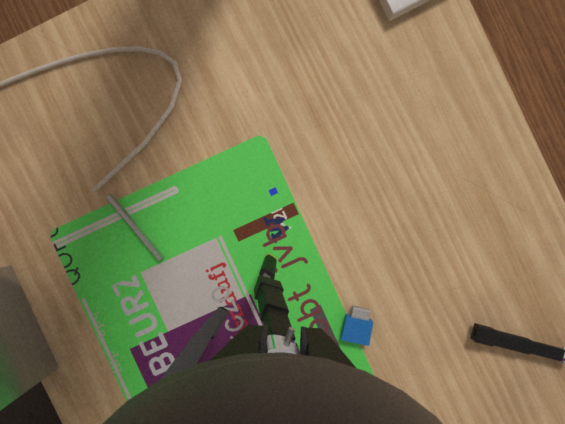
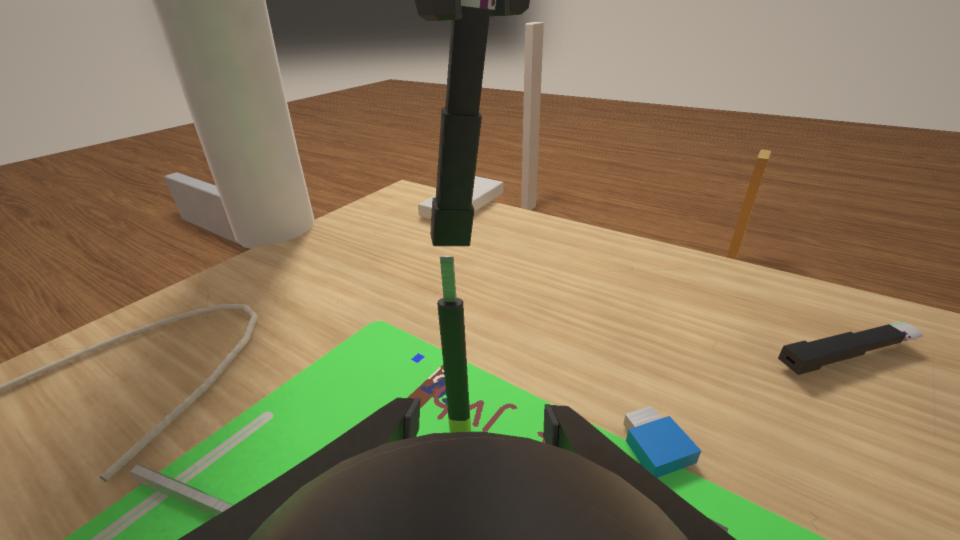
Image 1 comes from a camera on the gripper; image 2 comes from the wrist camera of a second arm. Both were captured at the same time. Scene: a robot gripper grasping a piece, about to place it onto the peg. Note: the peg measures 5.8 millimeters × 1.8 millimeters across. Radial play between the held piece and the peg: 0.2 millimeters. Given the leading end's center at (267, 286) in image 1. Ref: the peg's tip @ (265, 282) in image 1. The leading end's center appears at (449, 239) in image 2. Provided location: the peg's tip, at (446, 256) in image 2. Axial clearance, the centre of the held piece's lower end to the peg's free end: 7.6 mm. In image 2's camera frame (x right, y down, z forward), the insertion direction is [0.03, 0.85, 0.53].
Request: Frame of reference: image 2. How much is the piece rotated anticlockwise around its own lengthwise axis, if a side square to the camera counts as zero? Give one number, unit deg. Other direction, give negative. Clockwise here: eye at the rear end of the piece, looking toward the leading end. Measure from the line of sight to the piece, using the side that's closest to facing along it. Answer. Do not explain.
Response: 10

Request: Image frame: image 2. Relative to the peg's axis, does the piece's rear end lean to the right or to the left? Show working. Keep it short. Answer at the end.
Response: Leading end at (449, 239)
50 mm back along its center line: (461, 113)
If it were straight, that would be at (440, 112)
The difference has a component of 20.7 px to the right
At about 2.9 px/mm, that's 20.7 / 2.9 = 7.1 mm
Its rear end leans asin(7.1 / 50) = 8° that way, so its leading end points to the left
Answer: right

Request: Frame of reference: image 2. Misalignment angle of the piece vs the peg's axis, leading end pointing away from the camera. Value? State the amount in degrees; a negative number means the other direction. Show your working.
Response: Leading end at (449, 239)
50 mm back along its center line: (461, 113)
If it were straight, that would be at (440, 112)
The difference has a component of 0.8 px nearer to the camera
At about 0.67 px/mm, that's 0.8 / 0.67 = 1.2 mm
Its rear end leans asin(1.2 / 50) = 1° that way, so its leading end points further from the camera
Answer: 1

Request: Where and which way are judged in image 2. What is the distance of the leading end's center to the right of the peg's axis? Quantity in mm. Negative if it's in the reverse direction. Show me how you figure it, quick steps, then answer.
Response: Leading end at (449, 239), peg at (446, 256)
Gap along the axis ≈ 7.6 mm
Pushed straight on, it lands at (451, 256)
Its miss has a component of 4.4 px to the right
Scale that way ≈ 2.41 px/mm
Offset = 4.4 / 2.41 = 1.8 mm
Answer: 1.8

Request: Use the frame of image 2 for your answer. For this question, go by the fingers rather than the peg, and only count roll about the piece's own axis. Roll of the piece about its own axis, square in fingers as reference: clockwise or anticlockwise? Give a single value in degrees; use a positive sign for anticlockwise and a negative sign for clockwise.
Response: -17

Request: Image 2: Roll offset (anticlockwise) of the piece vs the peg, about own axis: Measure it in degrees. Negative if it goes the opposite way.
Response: 16

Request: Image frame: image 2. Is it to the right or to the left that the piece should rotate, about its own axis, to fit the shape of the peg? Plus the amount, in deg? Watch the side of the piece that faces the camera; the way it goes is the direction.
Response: 16° left
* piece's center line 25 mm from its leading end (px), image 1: (270, 298)
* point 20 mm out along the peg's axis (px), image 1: (263, 289)
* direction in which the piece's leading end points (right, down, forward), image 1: [-0.12, -0.11, 0.99]
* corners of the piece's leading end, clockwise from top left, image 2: (429, 233), (465, 233), (470, 246), (432, 246)
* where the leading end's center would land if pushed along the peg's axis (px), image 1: (267, 283)

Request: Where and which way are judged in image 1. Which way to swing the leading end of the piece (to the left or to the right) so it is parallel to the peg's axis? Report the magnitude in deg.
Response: 7° right

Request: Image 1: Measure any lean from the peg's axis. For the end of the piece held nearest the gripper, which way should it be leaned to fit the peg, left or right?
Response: left
